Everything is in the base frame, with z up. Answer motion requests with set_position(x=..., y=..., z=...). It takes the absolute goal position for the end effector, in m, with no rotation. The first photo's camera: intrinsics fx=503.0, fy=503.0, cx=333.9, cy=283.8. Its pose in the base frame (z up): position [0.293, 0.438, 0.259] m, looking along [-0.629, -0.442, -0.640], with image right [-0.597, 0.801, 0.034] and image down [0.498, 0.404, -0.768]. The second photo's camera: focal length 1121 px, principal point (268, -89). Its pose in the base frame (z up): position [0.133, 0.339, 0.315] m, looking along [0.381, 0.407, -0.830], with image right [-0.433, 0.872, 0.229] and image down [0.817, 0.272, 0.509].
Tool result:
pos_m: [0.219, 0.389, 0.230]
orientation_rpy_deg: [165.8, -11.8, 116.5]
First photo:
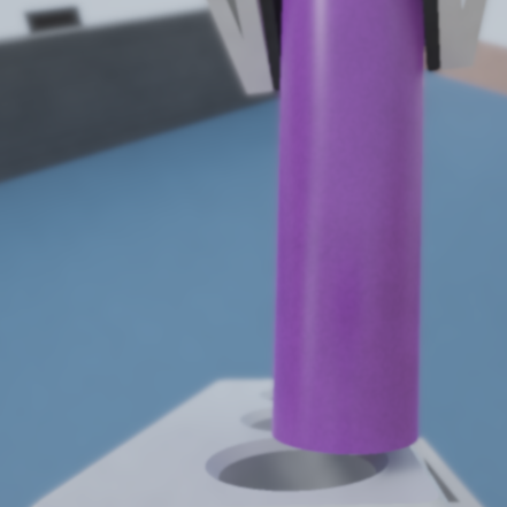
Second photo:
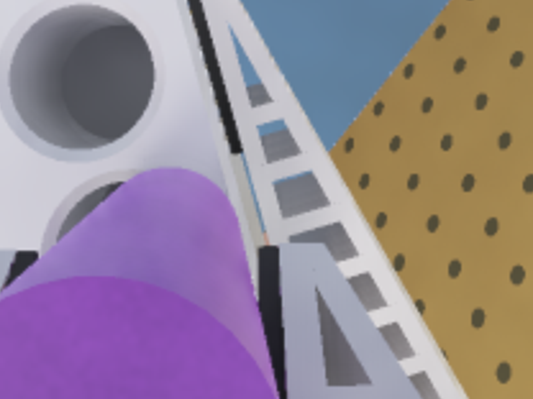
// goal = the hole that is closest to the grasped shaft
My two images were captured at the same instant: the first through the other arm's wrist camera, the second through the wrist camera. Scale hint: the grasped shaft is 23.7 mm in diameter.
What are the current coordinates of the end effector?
[0.219, 0.389, 0.230]

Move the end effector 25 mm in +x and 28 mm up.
set_position(x=0.244, y=0.389, z=0.258)

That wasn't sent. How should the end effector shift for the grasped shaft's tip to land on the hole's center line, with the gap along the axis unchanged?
set_position(x=0.224, y=0.383, z=0.231)
